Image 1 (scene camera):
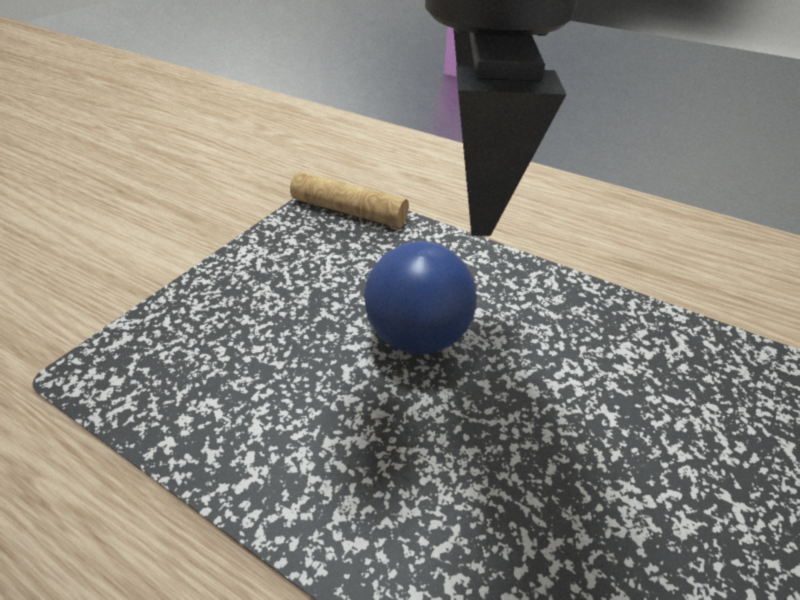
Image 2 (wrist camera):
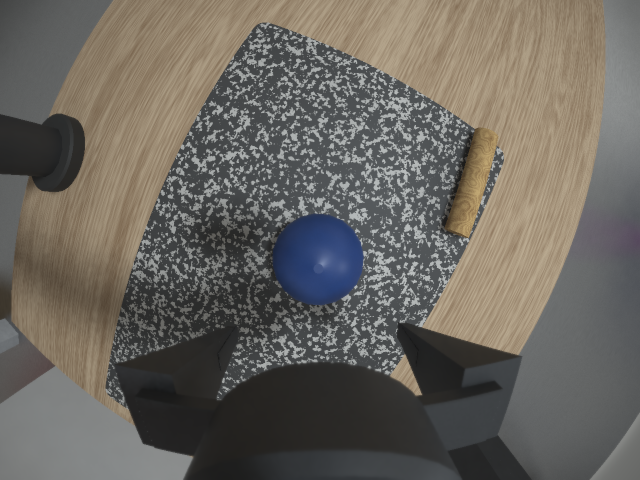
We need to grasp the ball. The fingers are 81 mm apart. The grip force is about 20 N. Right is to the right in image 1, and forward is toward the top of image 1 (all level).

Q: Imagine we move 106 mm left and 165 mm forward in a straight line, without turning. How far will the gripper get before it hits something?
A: All the way
